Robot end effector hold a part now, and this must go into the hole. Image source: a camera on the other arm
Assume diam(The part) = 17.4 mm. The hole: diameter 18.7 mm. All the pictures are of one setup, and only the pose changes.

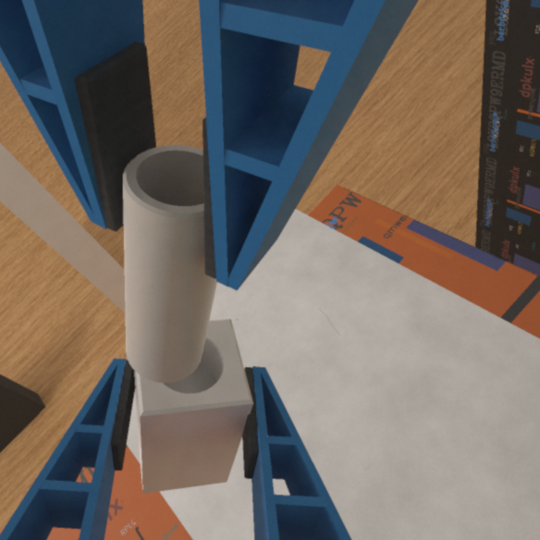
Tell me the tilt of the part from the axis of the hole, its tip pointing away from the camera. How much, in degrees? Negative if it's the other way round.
1
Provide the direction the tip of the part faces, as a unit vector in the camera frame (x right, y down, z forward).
[-0.08, 0.65, 0.75]
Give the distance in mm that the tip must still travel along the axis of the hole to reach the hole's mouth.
17 mm

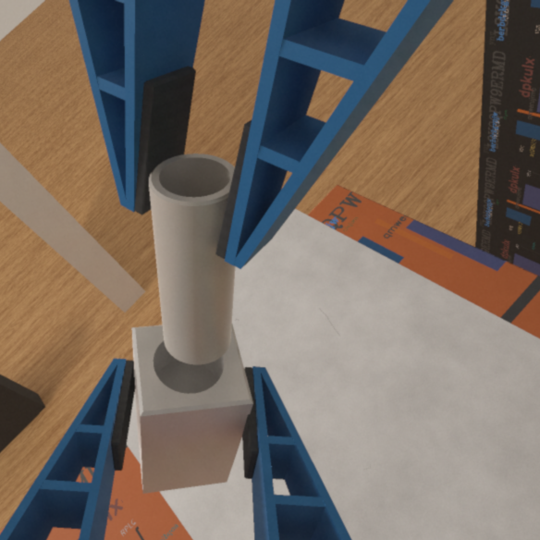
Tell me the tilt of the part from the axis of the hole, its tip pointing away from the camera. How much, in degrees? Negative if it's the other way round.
-3
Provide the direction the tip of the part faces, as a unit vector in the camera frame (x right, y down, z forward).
[0.03, 0.71, 0.70]
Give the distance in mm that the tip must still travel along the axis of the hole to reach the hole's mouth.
7 mm

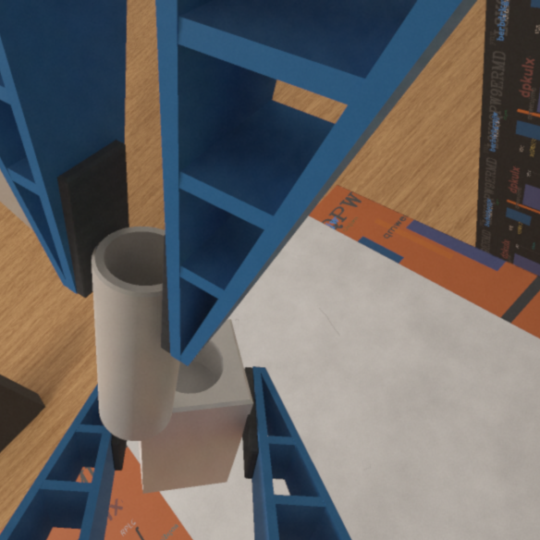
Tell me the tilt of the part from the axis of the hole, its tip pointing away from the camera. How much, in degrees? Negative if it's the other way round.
-4
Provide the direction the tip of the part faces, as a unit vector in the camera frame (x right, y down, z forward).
[-0.10, 0.71, 0.70]
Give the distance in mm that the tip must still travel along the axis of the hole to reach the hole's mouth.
3 mm

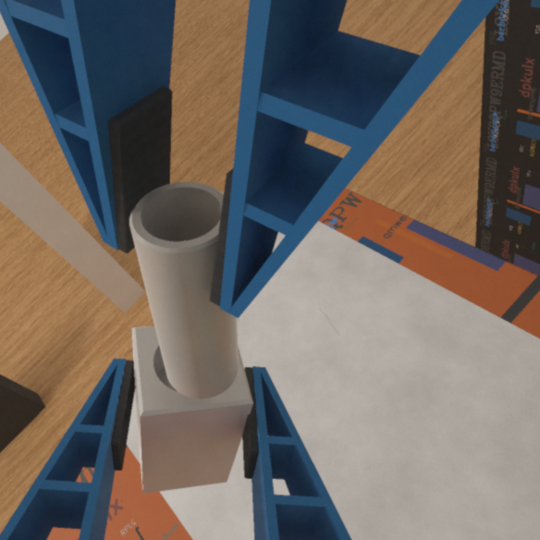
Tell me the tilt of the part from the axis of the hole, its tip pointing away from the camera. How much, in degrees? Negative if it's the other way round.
2
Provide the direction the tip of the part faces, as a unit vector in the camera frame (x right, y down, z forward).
[0.10, 0.66, 0.75]
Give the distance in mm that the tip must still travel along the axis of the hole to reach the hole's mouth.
10 mm

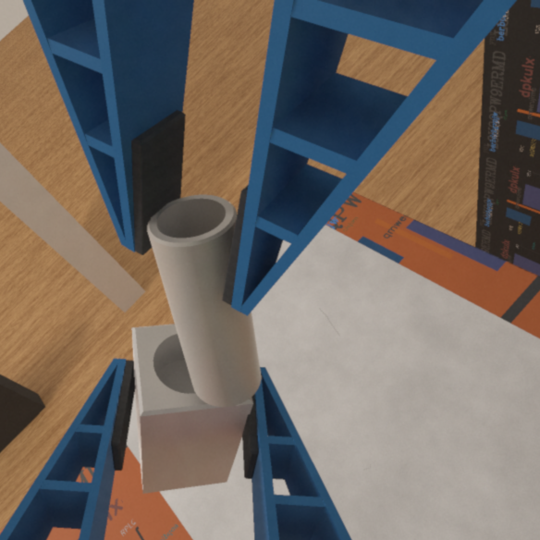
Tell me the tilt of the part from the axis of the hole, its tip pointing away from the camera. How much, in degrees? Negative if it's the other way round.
-7
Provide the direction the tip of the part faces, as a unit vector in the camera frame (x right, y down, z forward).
[0.19, 0.76, 0.62]
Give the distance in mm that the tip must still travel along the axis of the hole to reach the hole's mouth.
3 mm

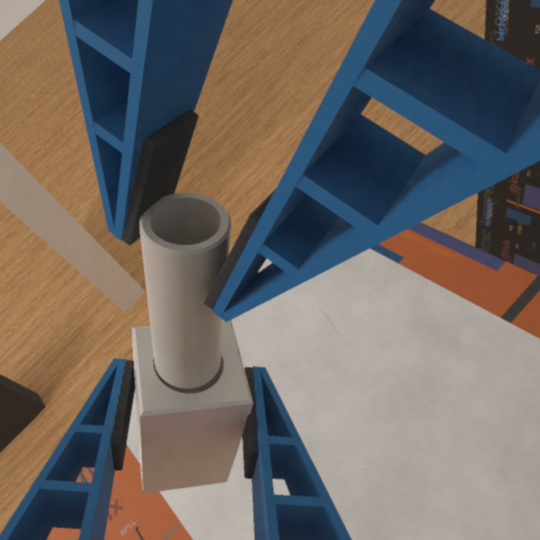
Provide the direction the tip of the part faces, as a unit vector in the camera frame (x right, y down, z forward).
[0.01, 0.67, 0.74]
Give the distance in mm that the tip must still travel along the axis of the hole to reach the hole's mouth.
1 mm

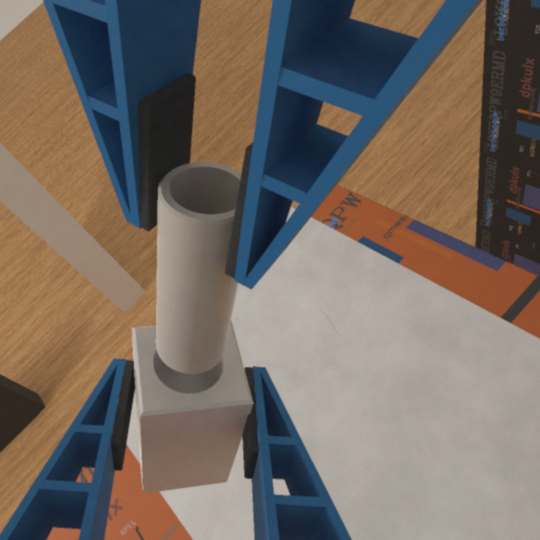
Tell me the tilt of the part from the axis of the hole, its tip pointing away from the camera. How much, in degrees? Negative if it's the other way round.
0
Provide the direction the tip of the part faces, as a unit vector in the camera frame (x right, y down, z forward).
[-0.05, 0.67, 0.74]
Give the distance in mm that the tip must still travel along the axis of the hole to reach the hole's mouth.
9 mm

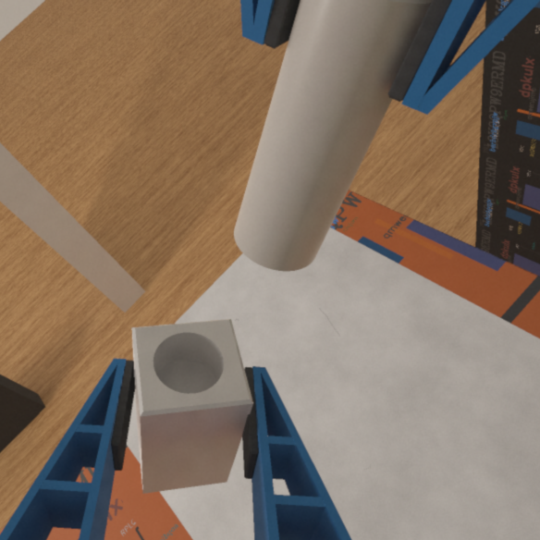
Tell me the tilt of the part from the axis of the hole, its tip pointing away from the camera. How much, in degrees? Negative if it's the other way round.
-1
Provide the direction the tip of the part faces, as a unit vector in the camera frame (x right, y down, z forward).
[-0.14, 0.66, 0.74]
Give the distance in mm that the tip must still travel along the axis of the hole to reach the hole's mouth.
43 mm
